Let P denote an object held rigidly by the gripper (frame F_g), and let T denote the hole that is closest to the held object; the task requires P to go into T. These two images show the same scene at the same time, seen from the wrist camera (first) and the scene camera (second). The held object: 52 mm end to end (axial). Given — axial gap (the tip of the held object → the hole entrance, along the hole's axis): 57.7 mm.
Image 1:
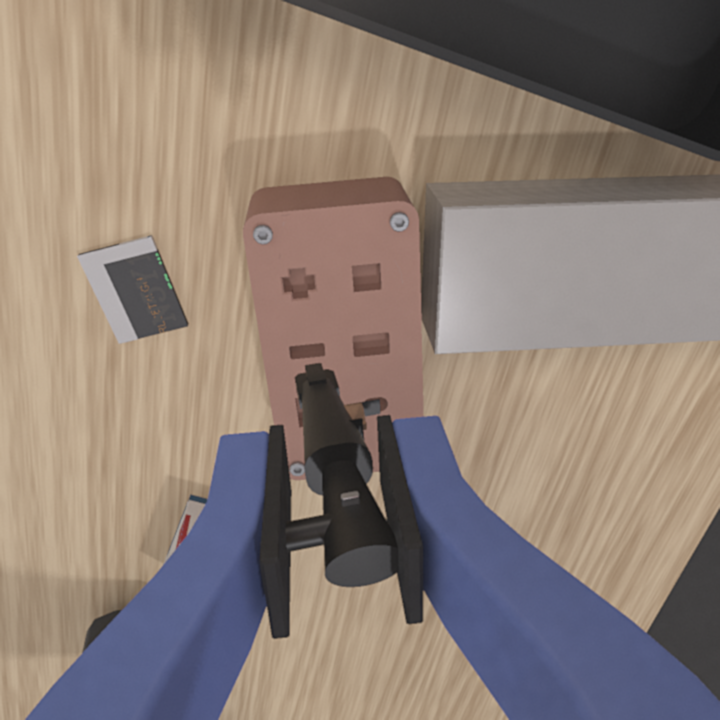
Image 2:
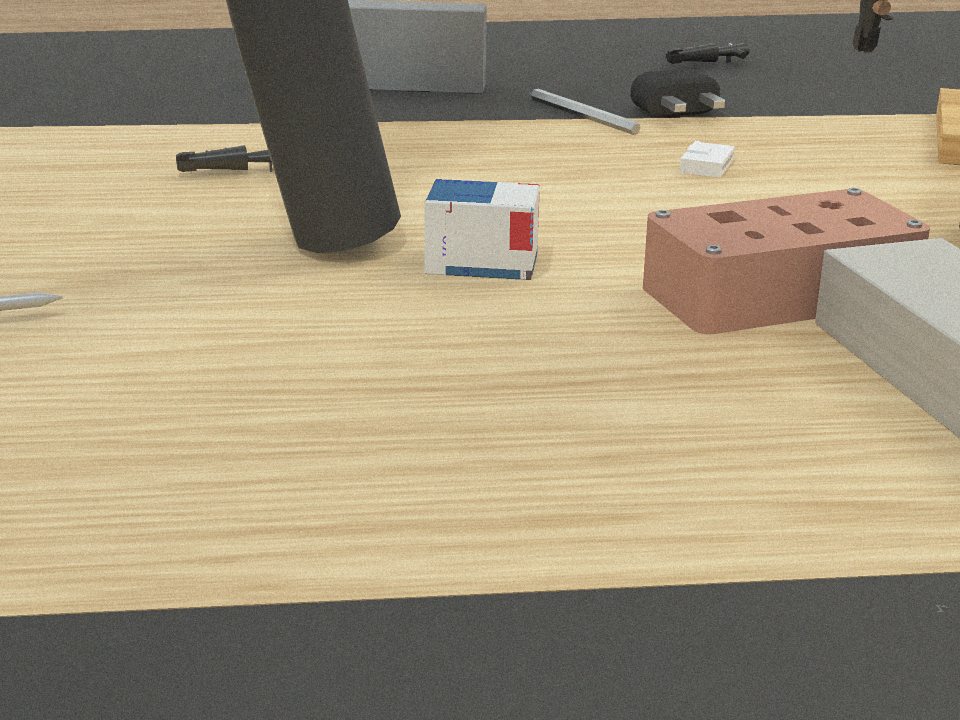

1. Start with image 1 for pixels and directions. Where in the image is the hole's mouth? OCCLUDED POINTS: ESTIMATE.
[299, 284]

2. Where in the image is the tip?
[313, 376]

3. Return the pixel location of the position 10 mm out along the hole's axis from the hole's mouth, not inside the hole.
[299, 298]

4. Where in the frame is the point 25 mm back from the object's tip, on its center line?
[333, 449]

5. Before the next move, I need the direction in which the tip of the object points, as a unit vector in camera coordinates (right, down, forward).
[-0.20, -0.47, 0.86]

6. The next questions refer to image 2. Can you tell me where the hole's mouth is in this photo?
[830, 204]

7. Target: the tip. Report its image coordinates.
[863, 49]

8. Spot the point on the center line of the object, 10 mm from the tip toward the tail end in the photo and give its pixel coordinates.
[869, 21]

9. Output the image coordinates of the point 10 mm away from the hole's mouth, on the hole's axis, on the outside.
[833, 178]

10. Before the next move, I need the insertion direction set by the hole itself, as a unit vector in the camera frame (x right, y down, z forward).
[-0.01, 0.90, 0.43]

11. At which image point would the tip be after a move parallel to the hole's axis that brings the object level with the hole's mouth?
[843, 206]

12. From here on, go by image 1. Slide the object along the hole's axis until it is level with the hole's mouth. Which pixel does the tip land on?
[309, 272]

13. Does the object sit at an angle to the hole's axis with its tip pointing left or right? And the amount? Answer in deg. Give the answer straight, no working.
6.6° left

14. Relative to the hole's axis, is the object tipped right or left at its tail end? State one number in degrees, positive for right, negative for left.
6.6

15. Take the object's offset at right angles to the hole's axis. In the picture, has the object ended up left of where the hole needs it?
No

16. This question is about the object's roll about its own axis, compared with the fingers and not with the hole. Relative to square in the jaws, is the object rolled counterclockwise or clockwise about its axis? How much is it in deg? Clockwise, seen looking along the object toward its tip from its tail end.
1.2° counterclockwise

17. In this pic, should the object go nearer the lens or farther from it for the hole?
Farther

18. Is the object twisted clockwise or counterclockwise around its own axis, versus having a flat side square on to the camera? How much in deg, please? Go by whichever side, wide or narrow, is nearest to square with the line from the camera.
7.2° clockwise
